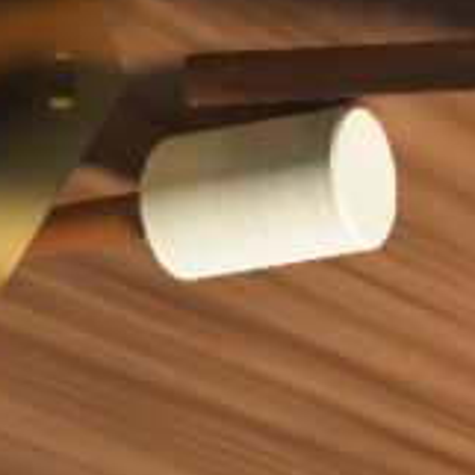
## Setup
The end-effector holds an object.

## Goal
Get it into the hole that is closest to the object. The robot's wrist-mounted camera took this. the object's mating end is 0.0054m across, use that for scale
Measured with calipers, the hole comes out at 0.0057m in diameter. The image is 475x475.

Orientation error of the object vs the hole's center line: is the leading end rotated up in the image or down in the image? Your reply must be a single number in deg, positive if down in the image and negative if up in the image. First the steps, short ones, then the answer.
Leading end at [192, 79]
20 mm back along its center line: [390, 69]
If it were straight, that would be at [390, 77]
The difference has a component of 8.2 px up in the image
At about 9.62 px/mm, that's 8.2 / 9.62 = 0.9 mm
Its back end leans asin(0.9 / 20) = 3° that way, so its leading end points down in the image
So: 3
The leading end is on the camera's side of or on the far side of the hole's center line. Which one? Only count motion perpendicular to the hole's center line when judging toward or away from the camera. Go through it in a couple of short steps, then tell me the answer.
Leading end at [192, 79], hole at [61, 81]
Gap along the axis ≈ 12.1 mm
Pushed straight in, it lands at [70, 80]
Its miss has a component of 8.9 px away from the camera
Scale that way ≈ 5.03 px/mm
Offset = 8.9 / 5.03 = 1.8 mm
So: Far side
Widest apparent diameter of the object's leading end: 52 px
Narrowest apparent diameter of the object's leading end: 21 px
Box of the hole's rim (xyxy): [47, 53, 75, 109]
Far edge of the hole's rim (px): [75, 81]
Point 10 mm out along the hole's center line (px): [163, 80]
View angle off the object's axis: 69°
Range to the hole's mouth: 15.3 cm
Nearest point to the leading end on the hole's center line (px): [185, 80]
